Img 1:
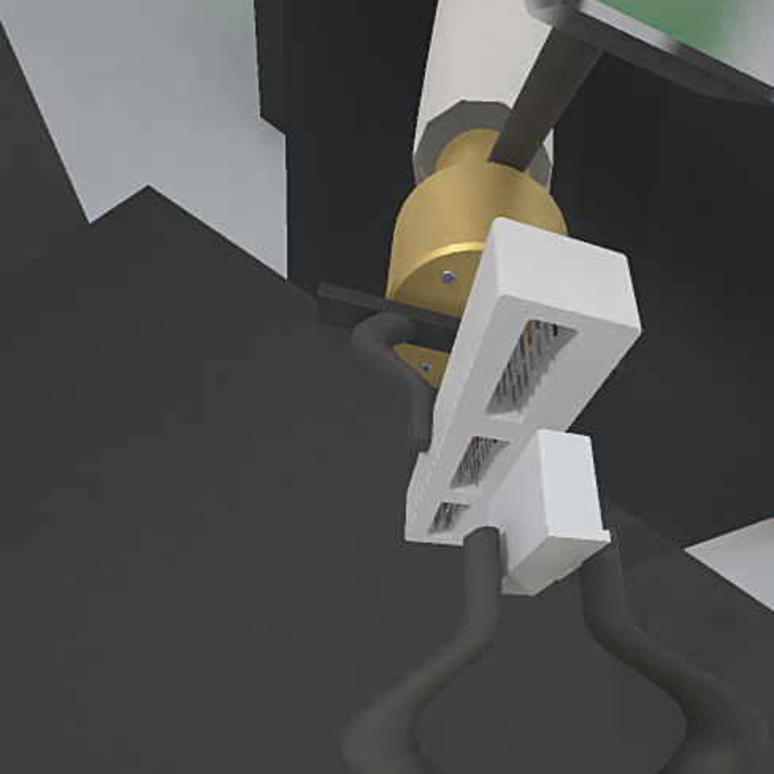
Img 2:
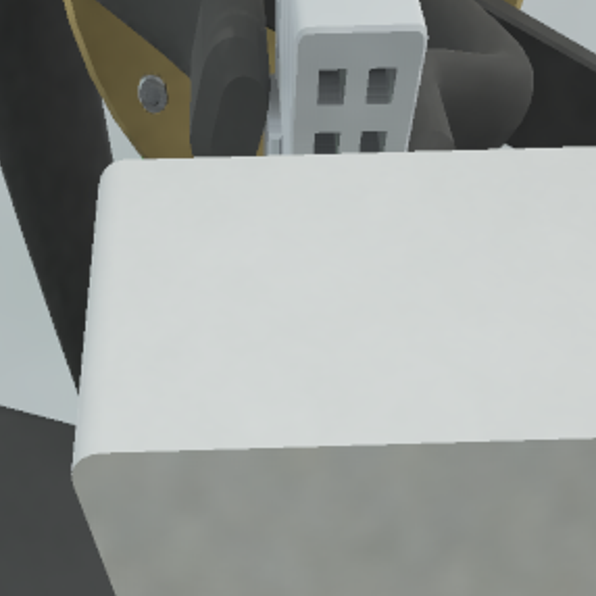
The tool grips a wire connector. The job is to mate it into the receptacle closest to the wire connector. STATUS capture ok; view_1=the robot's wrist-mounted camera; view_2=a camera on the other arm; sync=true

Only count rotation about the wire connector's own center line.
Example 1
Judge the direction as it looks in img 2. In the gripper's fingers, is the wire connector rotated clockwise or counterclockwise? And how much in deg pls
19.8° counterclockwise

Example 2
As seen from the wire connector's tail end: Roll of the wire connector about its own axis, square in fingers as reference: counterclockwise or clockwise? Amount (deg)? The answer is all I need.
19.8° clockwise

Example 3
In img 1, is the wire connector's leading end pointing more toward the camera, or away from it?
away
